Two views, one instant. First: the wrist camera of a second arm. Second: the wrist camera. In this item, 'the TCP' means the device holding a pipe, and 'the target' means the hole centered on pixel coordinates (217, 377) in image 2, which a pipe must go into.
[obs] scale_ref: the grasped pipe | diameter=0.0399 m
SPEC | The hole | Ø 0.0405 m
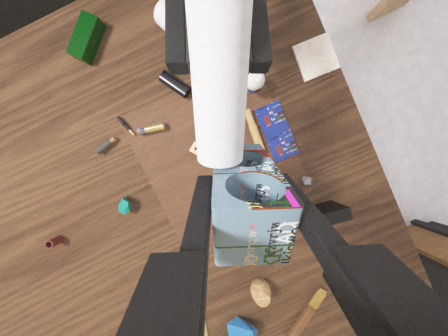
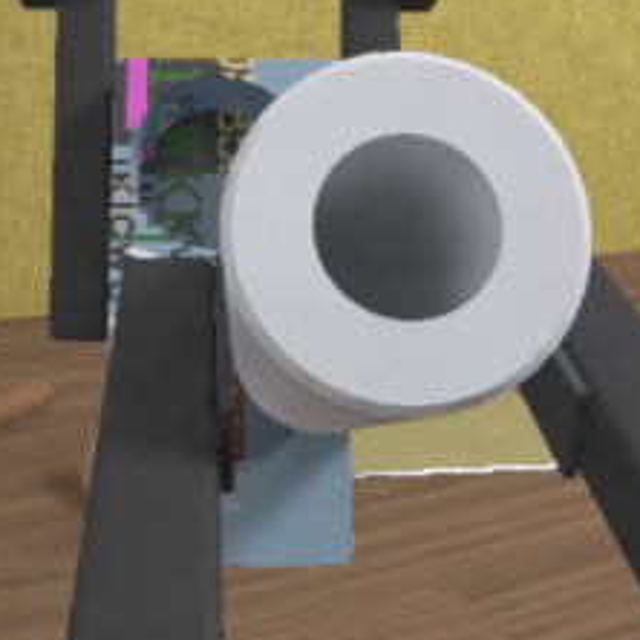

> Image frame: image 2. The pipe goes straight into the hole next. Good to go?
No. Swing the pipe's tail end 2° toward the bottom of the picture, pivoting on its tip. Move the pipe 22.9 mm to the left and 8.0 mm toward the bottom of the picture. Then push it straight in.
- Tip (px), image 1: [220, 157]
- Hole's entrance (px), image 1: [244, 157]
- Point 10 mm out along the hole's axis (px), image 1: [244, 147]
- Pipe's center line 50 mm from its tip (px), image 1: [219, 96]
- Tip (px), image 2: [323, 339]
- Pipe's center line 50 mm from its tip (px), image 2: [346, 309]
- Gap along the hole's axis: 3.7 mm
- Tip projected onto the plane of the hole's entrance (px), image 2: [322, 340]
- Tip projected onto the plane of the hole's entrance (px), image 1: [220, 161]
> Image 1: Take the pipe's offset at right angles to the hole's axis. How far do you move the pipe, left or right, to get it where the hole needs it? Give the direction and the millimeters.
22.2 mm right
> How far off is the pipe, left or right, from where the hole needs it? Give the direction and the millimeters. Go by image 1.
22.2 mm left
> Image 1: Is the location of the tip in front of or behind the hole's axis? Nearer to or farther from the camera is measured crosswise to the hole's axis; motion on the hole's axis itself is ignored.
In front
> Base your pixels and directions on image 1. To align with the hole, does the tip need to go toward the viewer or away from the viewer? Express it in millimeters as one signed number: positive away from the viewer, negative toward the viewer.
9.8
